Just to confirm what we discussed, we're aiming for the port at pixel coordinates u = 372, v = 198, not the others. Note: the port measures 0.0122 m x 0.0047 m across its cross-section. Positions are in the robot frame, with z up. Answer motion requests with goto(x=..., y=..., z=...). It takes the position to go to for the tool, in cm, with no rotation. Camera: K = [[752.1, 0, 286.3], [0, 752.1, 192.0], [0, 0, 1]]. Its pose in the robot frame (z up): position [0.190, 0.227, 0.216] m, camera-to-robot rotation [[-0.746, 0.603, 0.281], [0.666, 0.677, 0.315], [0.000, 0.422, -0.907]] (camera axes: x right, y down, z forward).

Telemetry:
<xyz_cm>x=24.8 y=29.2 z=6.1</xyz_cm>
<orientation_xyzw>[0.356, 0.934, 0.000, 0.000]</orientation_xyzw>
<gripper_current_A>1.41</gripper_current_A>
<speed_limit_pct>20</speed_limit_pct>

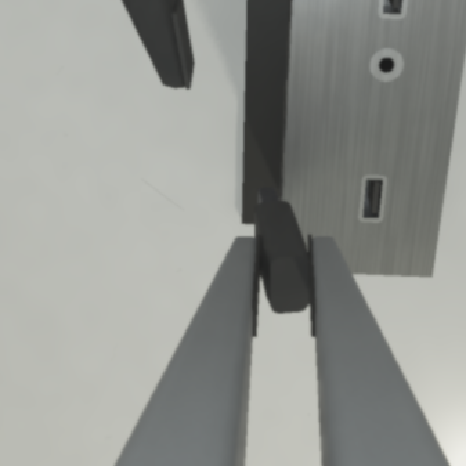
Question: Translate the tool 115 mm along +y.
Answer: goto(x=24.8, y=40.7, z=6.1)
